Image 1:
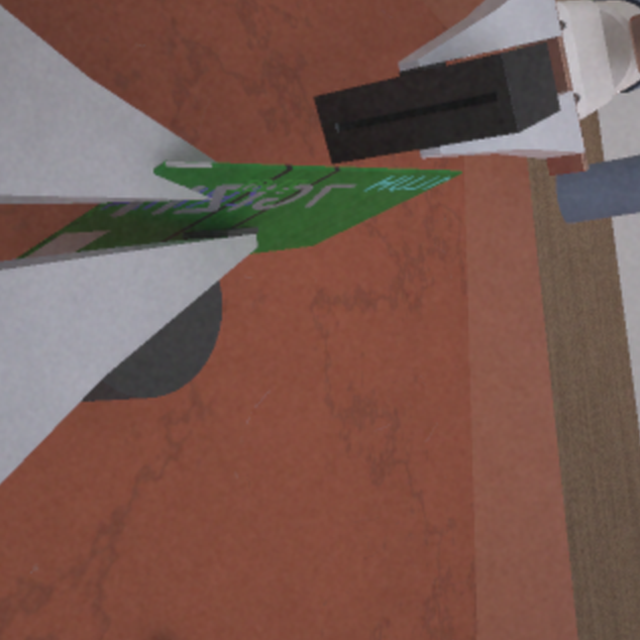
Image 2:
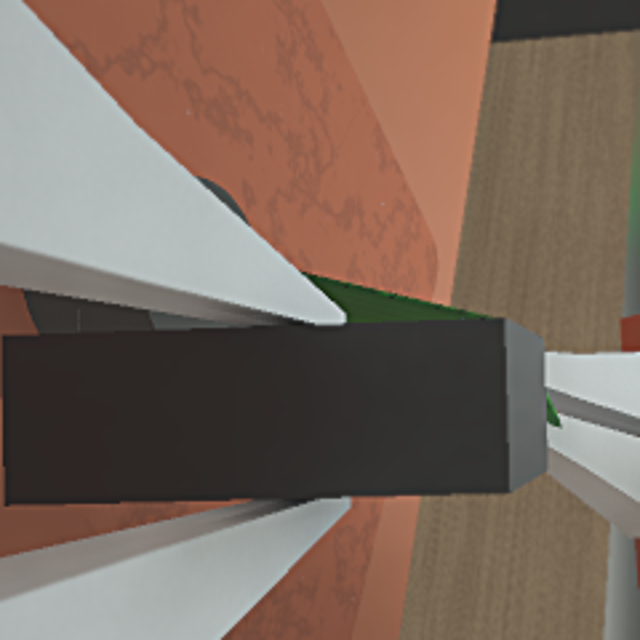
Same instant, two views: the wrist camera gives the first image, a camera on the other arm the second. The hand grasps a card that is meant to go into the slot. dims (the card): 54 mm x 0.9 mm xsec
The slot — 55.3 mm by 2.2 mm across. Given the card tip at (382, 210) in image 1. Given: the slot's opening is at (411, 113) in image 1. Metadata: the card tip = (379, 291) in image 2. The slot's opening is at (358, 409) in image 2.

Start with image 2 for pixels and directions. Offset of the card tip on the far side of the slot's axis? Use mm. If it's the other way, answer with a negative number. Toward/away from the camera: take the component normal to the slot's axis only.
7.6
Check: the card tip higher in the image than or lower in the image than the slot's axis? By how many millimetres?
Higher, 21.8 mm
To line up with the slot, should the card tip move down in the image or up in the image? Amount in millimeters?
Down, 21.8 mm
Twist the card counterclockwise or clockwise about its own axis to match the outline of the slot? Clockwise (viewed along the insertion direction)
Clockwise
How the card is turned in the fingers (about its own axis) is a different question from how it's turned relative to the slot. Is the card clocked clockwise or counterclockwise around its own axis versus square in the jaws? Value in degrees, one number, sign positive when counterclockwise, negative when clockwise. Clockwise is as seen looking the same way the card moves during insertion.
19
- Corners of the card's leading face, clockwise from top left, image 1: (315, 241), (457, 172), (458, 175), (316, 244)
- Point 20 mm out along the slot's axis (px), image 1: (373, 126)
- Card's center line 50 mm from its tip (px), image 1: (239, 220)
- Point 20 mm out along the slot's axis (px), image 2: (394, 408)
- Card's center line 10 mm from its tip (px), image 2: (395, 310)
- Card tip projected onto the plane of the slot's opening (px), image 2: (338, 275)
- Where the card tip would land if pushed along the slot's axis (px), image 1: (421, 189)
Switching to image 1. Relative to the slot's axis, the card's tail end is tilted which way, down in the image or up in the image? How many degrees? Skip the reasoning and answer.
Up, 15°
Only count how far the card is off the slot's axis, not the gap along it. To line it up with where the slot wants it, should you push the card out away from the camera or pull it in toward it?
Pull in
